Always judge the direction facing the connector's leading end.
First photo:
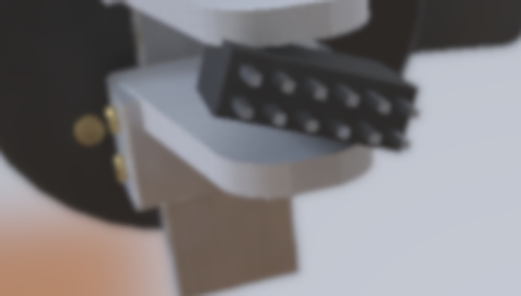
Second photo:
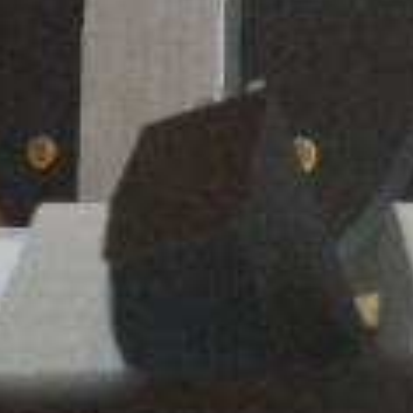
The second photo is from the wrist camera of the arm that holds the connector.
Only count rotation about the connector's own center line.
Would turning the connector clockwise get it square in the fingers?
No
